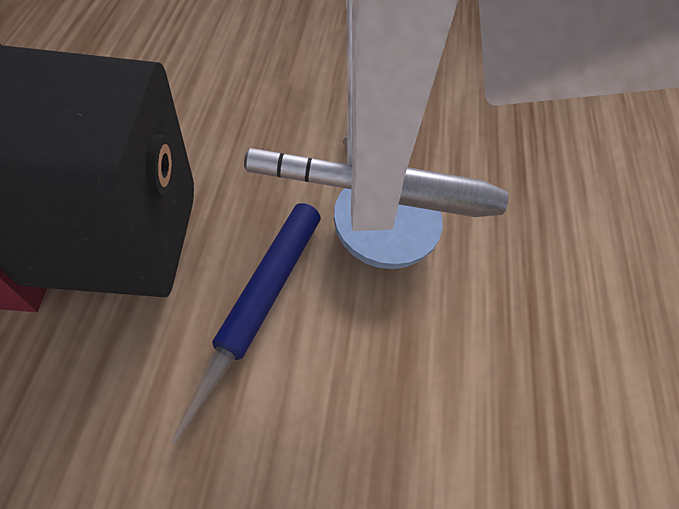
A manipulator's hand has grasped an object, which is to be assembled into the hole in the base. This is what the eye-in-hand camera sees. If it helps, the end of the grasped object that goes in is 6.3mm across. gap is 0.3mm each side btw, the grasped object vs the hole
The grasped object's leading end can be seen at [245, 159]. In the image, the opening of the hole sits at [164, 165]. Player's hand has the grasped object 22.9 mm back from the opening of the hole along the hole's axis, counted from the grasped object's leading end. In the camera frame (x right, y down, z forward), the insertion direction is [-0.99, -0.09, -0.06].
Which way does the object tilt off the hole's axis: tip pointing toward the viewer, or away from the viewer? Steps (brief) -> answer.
If it were straight, the object would be seen about 82° from end-on
It's seen about 79° from end-on
Its back end leans 82 - 79 = 3° toward the viewer, so its tip points away from the viewer
Answer: away
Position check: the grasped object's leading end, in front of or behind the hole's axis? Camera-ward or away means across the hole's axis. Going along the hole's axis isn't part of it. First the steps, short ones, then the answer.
Tip at [245, 159], hole at [164, 165]
Gap along the axis ≈ 22.9 mm
Pushed straight in, it lands at [158, 150]
Its miss has a component of 6.7 px toward the viewer
Scale that way ≈ 1.17 px/mm
Offset = 6.7 / 1.17 = 5.7 mm
Answer: in front
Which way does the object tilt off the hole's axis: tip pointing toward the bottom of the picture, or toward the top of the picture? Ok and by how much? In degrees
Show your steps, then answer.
Tip at [245, 159]
50 mm back along its center line: [429, 190]
If it were straight, that would be at [429, 177]
The difference has a component of 13.1 px toward the bottom of the picture
At about 3.73 px/mm, that's 13.1 / 3.73 = 3.5 mm
Its back end leans asin(3.5 / 50) = 4° that way, so its tip points toward the top of the picture
Answer: up, 4 deg
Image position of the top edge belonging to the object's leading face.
[246, 151]
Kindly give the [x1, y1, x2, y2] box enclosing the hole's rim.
[160, 153, 168, 178]
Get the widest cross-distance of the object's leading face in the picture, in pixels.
17 px
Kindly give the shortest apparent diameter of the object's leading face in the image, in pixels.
3 px
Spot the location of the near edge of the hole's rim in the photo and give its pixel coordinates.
[161, 165]
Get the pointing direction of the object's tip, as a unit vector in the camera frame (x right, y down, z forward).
[-0.99, -0.16, -0.02]
